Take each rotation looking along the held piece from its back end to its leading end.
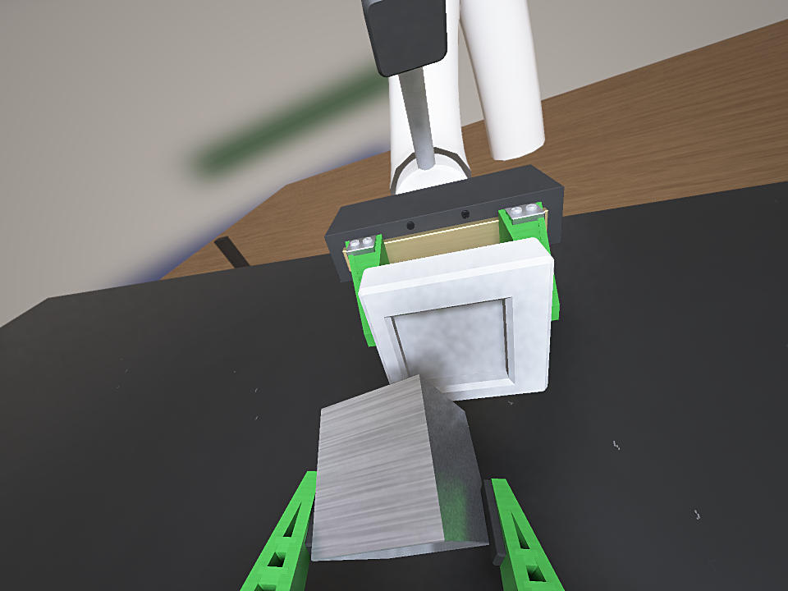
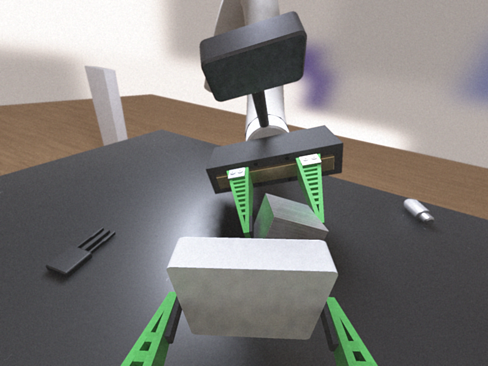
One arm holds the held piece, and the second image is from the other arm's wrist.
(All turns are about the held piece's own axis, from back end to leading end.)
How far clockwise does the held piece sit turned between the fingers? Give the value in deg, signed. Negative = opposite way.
-29.6
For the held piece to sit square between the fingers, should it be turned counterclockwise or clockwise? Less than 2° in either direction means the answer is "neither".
Clockwise
